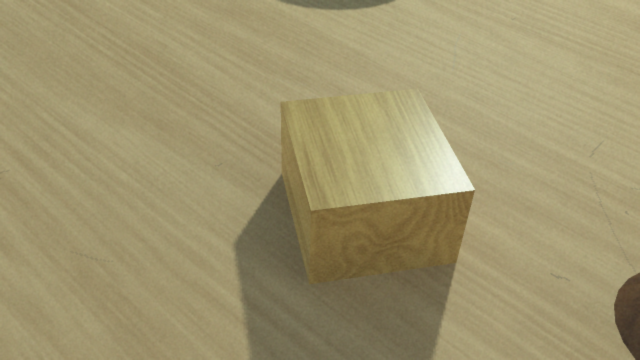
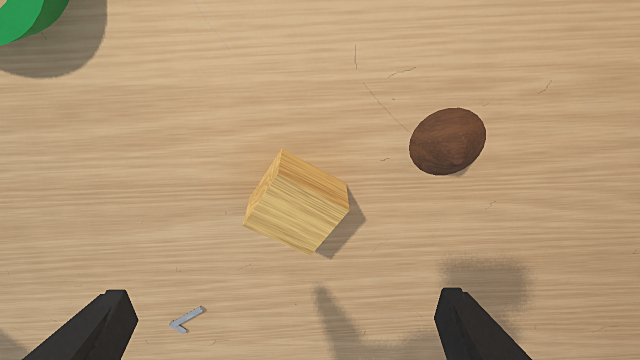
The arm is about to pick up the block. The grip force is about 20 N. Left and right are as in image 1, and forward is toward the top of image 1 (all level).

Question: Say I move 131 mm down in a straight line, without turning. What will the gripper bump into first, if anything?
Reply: Nothing
